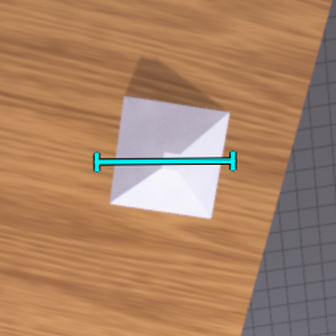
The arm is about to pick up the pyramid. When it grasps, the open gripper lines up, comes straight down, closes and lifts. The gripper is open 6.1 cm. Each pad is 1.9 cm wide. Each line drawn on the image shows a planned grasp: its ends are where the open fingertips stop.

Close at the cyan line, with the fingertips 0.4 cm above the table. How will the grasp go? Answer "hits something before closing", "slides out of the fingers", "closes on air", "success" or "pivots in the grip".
slides out of the fingers
